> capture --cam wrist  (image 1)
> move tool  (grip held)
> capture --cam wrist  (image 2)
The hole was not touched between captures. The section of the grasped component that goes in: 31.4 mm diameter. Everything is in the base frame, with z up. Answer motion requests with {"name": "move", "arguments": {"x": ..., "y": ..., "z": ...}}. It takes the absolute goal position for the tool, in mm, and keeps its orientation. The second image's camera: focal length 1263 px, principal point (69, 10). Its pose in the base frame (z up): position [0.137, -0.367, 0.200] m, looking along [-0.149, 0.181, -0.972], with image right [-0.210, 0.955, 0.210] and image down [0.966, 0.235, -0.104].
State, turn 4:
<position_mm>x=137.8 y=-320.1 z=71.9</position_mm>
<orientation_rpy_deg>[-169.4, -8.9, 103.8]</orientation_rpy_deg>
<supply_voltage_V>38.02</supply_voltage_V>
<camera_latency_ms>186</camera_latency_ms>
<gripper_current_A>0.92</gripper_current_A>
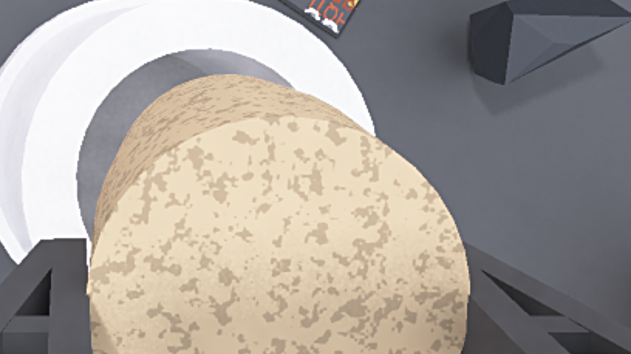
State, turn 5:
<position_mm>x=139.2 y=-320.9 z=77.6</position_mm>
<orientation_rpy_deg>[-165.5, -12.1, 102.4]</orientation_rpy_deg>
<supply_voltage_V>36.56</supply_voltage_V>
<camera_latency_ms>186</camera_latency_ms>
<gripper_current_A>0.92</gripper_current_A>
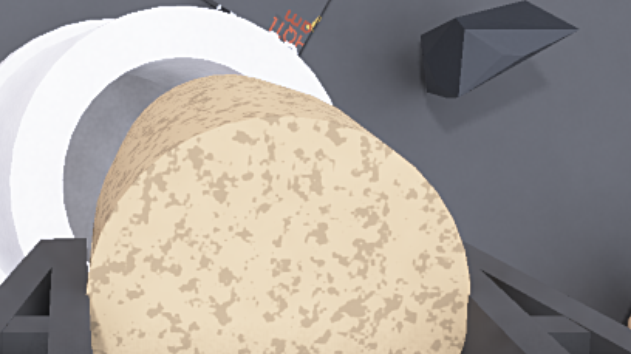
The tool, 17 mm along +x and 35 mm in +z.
{"name": "move", "arguments": {"x": 156.2, "y": -320.9, "z": 112.6}}
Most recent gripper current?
0.92 A
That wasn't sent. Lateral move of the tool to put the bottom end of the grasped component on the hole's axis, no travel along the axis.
{"name": "move", "arguments": {"x": 139.4, "y": -320.9, "z": 77.6}}
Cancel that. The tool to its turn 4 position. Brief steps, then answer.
Now at x=139.2 y=-320.9 z=77.6
Move by x=-1.4 y=0.8 z=-5.7
x: 139.2 - 1.4 = 137.8
y: -320.9 + 0.8 = -320.1
z: 77.6 - 5.7 = 71.9
Answer: {"name": "move", "arguments": {"x": 137.8, "y": -320.1, "z": 71.9}}
